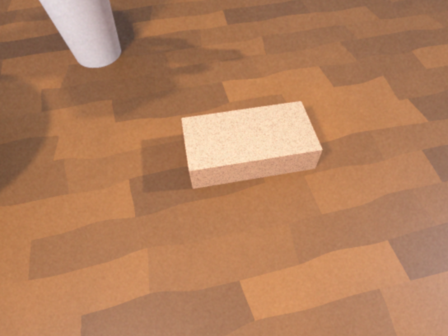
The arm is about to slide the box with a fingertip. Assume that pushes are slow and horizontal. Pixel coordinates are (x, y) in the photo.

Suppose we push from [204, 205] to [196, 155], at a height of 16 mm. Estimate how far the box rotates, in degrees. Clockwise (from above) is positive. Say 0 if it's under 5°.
22

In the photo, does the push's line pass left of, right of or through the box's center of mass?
Left of it

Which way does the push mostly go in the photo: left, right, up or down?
up
